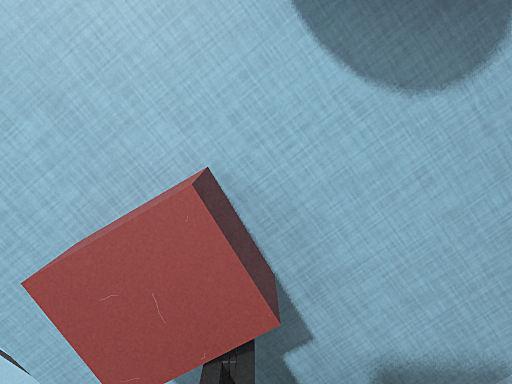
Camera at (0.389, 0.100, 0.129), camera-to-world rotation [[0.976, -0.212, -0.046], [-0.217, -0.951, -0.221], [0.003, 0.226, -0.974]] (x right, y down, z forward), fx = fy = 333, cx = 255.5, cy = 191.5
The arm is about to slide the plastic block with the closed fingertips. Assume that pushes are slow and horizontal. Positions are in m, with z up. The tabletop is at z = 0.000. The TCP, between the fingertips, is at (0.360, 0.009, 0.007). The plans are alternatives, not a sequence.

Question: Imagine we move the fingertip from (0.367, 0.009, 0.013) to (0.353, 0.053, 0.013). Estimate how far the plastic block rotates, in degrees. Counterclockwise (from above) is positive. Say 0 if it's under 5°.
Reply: 26

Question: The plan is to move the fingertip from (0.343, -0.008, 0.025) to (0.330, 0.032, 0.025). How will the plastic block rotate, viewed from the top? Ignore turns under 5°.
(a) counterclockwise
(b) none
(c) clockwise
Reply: c

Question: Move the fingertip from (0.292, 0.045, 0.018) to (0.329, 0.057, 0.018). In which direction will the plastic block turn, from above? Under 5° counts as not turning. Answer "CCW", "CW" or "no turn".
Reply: CW

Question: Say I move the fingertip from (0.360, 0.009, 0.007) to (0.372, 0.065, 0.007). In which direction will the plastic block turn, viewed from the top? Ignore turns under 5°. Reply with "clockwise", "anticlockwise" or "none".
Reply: anticlockwise

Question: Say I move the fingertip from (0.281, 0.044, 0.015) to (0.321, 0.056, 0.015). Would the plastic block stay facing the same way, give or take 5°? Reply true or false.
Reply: false
